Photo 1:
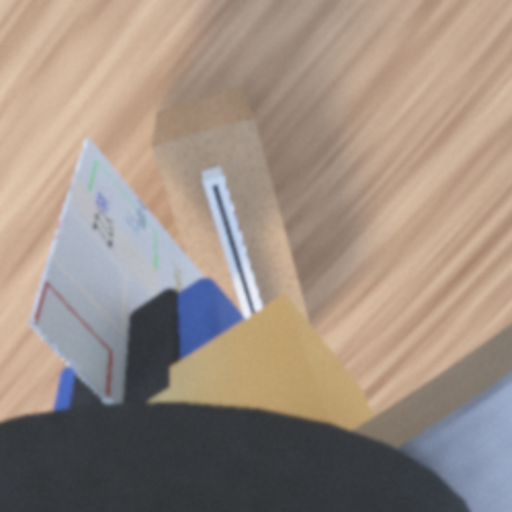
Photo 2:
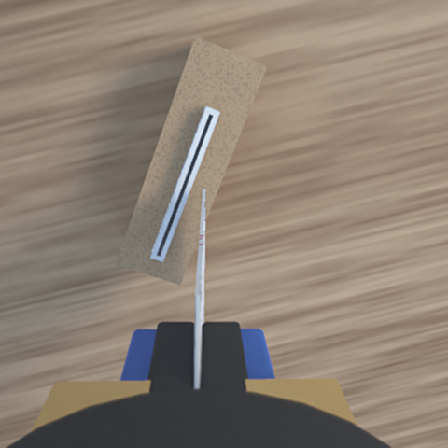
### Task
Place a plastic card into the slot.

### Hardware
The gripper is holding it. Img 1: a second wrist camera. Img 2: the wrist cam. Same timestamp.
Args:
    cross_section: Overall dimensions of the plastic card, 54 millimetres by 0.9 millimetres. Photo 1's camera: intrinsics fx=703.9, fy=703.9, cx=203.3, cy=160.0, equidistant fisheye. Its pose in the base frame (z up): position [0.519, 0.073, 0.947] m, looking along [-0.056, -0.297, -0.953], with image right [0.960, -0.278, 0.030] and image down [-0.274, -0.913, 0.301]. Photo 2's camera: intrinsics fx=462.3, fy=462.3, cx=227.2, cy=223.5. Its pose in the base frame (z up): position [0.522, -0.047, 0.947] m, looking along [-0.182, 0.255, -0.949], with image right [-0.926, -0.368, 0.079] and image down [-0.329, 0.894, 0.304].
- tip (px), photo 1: [157, 223]
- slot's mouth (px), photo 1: [243, 280]
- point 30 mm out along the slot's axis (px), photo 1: [254, 343]
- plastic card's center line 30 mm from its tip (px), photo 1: [159, 277]
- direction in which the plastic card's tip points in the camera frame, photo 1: [-0.08, -0.29, 0.95]
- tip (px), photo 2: [203, 260]
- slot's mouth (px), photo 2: [183, 188]
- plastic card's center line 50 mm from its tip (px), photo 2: [200, 329]
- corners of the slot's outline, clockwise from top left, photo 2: [208, 116], [212, 117], [160, 254], [157, 253]
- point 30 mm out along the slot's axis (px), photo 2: [182, 211]
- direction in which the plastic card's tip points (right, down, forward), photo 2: [-0.03, -0.29, 0.96]
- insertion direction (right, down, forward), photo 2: [-0.08, -0.30, 0.95]
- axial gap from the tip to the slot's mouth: 2.1 mm
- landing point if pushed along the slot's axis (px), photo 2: [203, 258]
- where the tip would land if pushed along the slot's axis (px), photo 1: [157, 219]
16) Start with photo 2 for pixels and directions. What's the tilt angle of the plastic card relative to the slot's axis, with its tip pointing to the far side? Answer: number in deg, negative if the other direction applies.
1
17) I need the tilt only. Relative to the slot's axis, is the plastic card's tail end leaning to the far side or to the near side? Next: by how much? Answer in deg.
near side, 1°
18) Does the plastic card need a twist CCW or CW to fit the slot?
It needs a 20° twist CW.
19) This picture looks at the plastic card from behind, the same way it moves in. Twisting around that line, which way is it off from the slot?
Counterclockwise.
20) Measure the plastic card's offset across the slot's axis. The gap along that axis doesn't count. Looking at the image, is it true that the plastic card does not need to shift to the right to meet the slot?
Yes
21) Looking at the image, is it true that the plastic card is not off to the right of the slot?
No
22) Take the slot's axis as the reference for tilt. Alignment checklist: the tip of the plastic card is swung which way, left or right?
right
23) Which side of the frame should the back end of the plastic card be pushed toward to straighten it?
Right
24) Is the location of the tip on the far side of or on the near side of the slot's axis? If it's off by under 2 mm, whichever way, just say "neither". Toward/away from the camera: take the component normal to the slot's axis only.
far side
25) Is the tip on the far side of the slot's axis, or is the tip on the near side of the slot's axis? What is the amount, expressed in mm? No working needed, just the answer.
far side, 26.9 mm
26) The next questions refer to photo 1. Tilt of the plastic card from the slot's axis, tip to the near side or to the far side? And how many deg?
far side, 1°
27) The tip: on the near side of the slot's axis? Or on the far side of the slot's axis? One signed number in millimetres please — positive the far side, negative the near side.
-18.4
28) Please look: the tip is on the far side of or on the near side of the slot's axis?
near side
